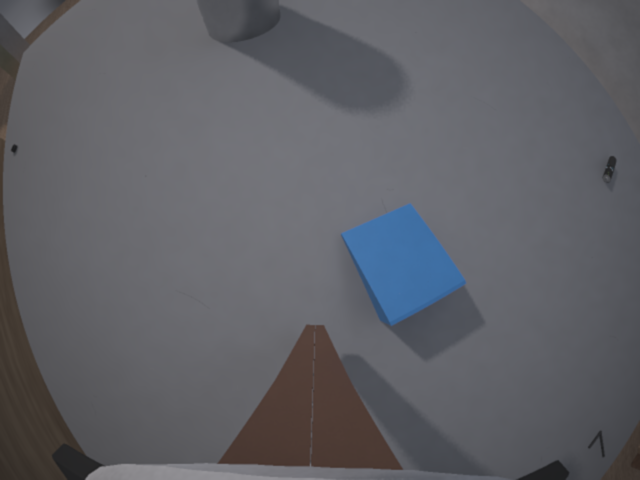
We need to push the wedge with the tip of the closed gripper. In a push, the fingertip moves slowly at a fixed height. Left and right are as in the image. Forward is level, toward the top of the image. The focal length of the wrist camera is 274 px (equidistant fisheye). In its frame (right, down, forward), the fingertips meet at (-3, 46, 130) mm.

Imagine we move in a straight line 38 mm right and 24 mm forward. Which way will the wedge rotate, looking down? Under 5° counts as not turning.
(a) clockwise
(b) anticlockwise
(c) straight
c
